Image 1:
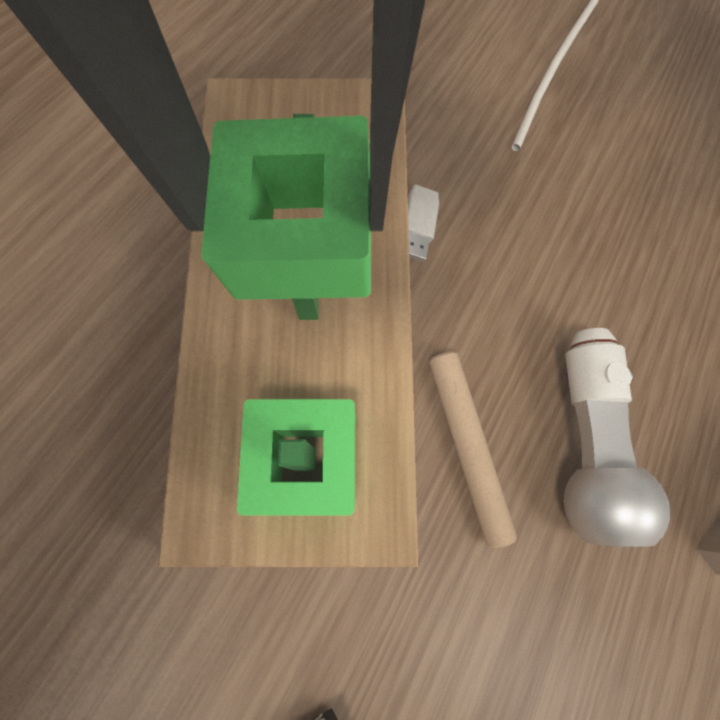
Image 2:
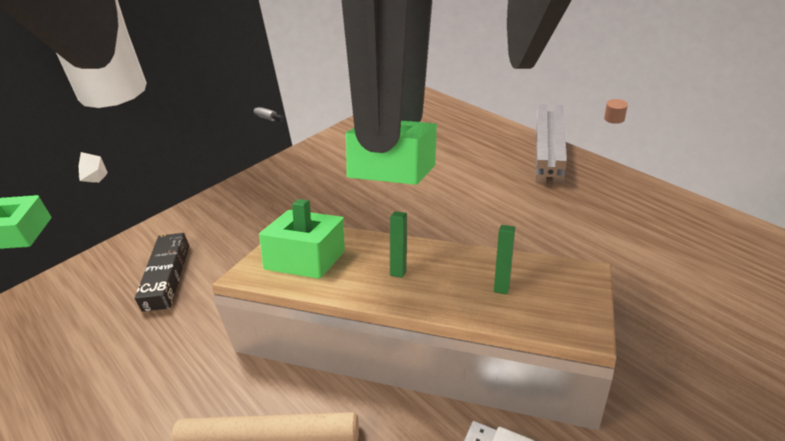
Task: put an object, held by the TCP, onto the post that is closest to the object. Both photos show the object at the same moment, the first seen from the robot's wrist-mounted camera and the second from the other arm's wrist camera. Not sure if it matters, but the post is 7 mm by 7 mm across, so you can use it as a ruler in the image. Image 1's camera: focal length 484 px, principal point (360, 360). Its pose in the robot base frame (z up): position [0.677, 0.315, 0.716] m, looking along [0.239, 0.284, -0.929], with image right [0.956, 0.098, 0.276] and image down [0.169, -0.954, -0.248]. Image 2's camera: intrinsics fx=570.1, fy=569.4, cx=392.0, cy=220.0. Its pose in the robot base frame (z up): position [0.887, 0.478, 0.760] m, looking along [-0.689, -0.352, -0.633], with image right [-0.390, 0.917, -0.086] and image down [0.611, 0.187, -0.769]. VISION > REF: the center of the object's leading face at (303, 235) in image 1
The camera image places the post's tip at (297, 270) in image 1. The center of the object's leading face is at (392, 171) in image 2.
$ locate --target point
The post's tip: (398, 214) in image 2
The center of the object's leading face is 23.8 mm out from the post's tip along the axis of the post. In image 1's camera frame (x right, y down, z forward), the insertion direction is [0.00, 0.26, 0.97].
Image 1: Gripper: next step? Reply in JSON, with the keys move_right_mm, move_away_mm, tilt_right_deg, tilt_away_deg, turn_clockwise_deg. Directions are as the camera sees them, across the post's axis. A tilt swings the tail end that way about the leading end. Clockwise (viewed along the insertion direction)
{"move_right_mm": -3.8, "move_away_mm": 2.7, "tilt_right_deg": 3, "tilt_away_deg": 0, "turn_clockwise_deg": 0}
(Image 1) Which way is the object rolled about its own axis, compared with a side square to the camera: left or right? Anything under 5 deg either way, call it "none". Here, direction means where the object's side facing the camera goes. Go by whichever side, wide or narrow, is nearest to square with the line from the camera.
Left
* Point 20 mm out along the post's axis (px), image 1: (288, 237)
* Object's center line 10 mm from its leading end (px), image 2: (392, 150)
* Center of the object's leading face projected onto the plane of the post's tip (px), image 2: (392, 216)
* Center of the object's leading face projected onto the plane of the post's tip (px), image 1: (312, 275)
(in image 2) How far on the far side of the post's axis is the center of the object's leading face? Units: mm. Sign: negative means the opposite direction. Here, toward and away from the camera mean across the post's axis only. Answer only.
-4
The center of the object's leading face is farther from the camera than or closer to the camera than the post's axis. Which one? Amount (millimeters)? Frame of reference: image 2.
Closer, 4 mm
